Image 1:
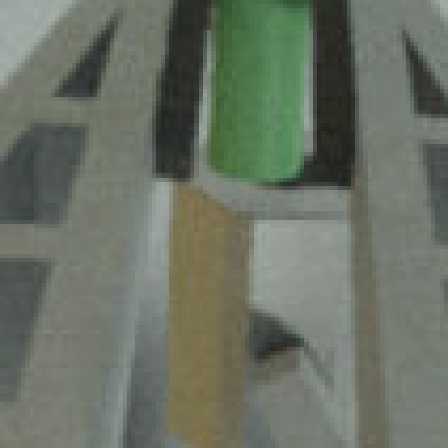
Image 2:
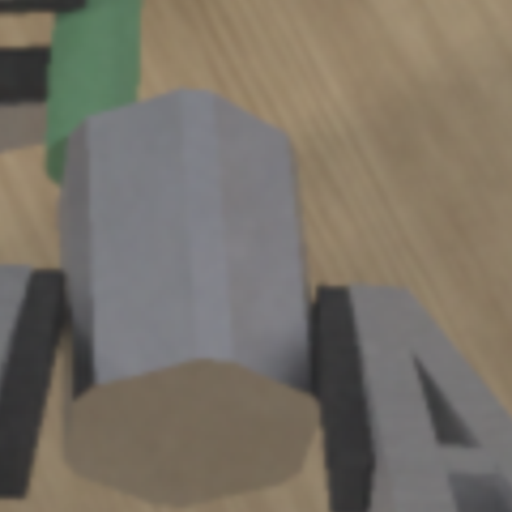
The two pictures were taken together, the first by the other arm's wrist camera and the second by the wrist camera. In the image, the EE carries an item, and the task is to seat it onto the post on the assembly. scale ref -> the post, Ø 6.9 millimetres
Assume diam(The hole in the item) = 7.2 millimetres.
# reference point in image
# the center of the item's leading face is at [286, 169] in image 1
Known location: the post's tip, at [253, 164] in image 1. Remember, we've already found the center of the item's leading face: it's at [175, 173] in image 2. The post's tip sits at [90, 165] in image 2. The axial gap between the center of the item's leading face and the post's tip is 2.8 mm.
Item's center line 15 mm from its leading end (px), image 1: [276, 338]
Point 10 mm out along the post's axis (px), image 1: [247, 287]
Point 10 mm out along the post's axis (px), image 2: [85, 273]
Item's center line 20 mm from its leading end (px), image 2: [189, 404]
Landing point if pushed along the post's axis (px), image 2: [176, 144]
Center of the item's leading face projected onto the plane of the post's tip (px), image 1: [288, 135]

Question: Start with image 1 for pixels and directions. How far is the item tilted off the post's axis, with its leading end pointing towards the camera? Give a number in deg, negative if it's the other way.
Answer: +3.3

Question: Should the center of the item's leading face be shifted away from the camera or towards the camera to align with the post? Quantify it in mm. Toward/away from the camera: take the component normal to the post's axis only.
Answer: Towards, 6.3 mm

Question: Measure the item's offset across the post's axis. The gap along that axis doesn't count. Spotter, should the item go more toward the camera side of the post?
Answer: Yes

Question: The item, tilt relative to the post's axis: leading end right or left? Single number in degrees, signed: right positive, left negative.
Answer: -0.1

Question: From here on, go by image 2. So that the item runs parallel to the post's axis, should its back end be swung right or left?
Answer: Left

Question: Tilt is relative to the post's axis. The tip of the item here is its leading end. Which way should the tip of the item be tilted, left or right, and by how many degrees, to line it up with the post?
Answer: Right, 3.3 degrees
